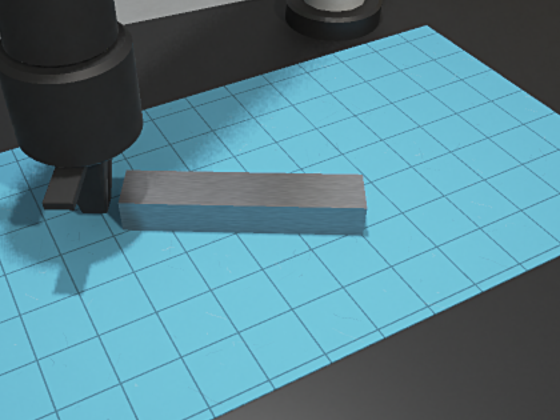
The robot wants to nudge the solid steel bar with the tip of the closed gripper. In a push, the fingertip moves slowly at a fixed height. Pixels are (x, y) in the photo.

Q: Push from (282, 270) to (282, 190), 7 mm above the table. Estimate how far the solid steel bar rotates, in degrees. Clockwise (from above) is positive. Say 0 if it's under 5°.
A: -32

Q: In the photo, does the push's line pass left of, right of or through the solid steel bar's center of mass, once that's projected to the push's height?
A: Right of it

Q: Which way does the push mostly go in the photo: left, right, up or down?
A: up
